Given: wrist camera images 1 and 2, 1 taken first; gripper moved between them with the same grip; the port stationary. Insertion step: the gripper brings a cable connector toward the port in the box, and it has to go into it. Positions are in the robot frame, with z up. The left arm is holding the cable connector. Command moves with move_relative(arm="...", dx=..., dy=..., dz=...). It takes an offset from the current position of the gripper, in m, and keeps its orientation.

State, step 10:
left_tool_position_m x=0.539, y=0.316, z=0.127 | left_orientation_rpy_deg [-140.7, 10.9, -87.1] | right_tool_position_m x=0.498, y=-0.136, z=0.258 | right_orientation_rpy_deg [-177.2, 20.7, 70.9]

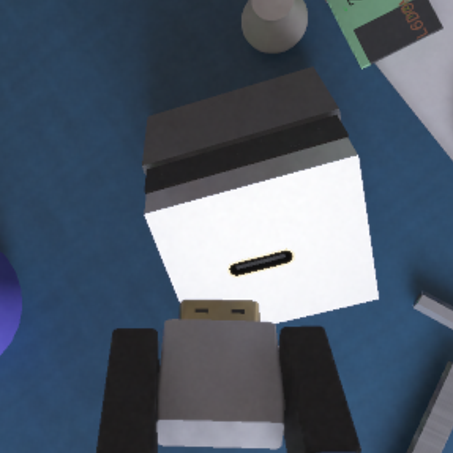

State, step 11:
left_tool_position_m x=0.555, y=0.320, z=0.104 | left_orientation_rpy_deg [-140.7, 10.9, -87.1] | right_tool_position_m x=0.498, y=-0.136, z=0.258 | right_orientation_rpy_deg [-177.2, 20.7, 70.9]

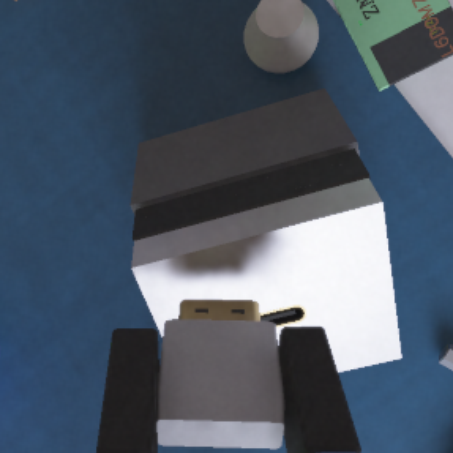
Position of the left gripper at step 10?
x=0.539, y=0.316, z=0.127
